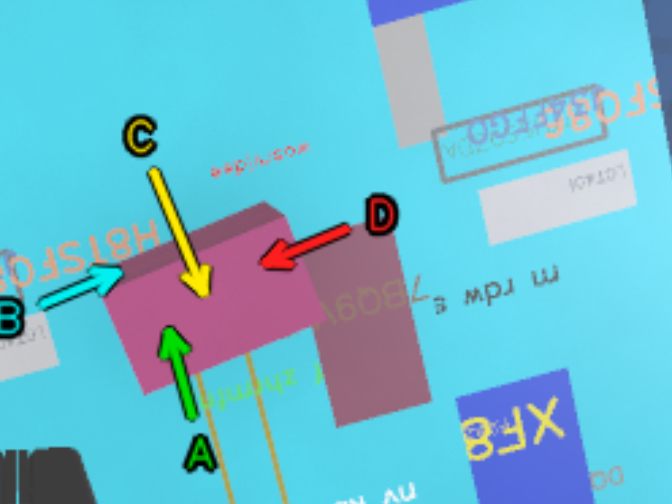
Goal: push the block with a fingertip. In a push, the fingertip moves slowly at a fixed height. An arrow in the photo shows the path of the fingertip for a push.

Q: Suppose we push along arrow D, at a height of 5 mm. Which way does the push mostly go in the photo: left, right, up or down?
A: left

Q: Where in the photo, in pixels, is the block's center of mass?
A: (205, 295)

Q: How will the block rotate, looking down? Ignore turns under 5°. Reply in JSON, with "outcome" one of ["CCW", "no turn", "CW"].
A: {"outcome": "no turn"}
